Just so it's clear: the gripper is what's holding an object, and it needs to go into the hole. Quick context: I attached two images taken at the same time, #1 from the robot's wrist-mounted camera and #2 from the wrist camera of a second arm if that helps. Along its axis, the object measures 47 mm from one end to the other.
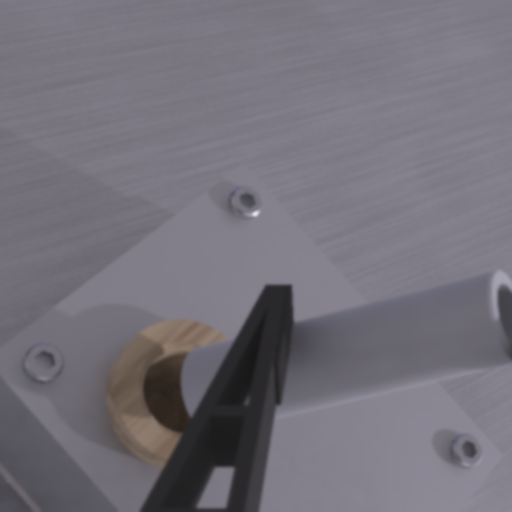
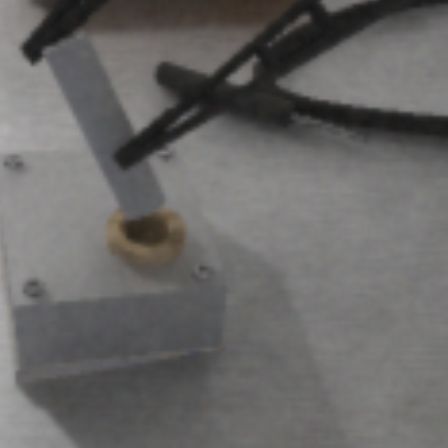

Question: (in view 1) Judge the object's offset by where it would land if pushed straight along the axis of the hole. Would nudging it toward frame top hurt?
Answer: No

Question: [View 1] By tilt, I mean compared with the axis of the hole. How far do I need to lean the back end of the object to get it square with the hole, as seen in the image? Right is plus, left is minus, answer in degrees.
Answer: -33°

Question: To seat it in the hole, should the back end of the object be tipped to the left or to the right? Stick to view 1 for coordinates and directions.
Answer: left

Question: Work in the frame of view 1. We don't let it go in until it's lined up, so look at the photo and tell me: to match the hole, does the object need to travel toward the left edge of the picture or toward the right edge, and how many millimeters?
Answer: Toward the left edge, 1 mm

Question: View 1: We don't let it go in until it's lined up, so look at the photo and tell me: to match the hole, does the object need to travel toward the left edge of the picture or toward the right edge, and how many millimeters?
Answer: Toward the left edge, 1 mm

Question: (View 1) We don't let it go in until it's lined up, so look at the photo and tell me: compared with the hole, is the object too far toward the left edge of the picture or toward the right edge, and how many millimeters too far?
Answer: Toward the right edge, 1 mm
